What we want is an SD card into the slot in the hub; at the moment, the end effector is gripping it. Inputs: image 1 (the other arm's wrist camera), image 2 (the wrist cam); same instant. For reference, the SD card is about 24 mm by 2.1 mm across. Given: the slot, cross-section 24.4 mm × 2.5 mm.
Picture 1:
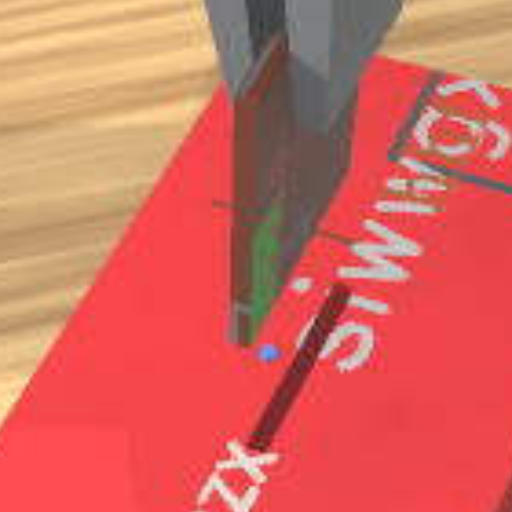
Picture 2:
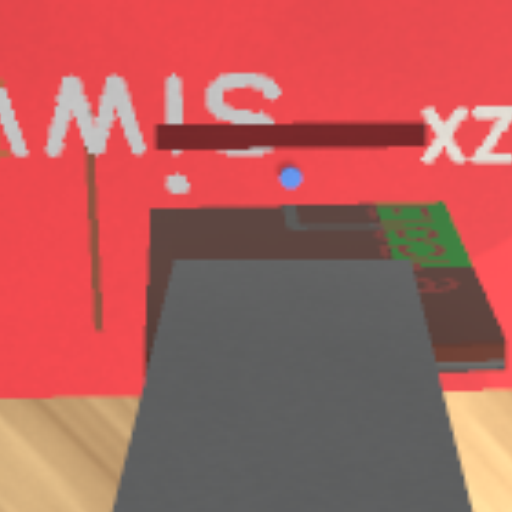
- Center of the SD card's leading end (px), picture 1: (290, 255)
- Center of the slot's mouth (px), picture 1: (301, 365)
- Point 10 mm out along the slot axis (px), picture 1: (294, 302)
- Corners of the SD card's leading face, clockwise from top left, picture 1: (329, 165), (348, 173), (249, 351), (229, 343)
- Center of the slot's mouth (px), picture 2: (290, 136)
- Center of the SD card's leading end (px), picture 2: (298, 216)
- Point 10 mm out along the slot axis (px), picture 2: (294, 183)
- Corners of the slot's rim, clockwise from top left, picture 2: (154, 125), (426, 121), (425, 146), (155, 150)
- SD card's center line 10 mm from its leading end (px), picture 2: (305, 255)
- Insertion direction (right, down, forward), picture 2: [-0.03, -0.44, 0.90]
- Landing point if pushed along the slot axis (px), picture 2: (291, 134)
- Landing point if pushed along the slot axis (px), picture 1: (302, 365)
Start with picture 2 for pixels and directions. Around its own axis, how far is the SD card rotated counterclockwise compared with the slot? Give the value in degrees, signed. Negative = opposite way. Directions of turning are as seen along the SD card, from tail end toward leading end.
0
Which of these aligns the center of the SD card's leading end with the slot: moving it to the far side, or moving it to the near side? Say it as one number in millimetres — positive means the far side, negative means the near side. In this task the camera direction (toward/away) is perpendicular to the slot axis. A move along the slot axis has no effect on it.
0.2
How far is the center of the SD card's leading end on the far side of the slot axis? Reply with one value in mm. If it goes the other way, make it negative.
-0.2
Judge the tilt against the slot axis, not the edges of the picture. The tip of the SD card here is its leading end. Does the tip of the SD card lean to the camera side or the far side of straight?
It leans to the far side, by 9°.
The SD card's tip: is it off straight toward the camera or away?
Away, by 9°.
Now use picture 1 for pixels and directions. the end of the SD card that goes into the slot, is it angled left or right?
left
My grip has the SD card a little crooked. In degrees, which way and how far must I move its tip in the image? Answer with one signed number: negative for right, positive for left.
-7°
